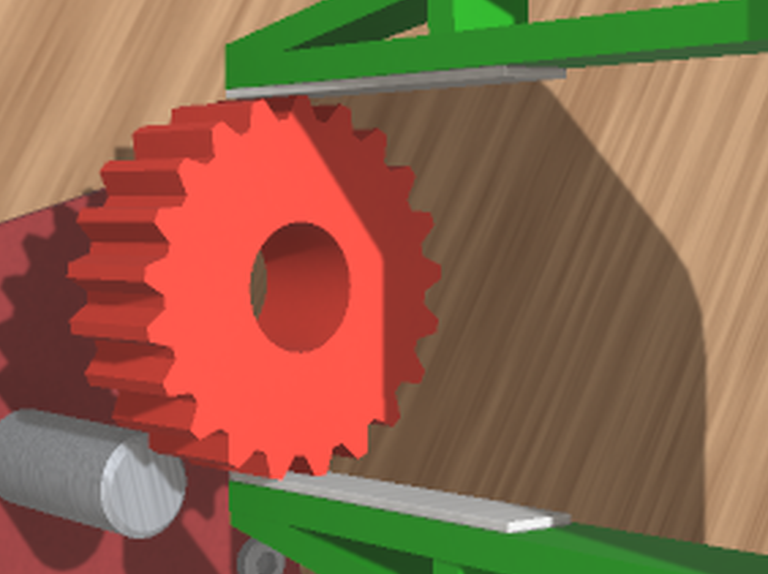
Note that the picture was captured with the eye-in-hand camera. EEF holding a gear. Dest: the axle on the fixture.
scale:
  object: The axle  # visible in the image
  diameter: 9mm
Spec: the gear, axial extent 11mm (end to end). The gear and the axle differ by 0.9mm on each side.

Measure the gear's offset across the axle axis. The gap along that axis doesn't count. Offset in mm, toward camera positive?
-3.6 mm
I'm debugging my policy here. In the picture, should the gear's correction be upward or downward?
Downward
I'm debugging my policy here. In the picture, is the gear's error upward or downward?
Upward
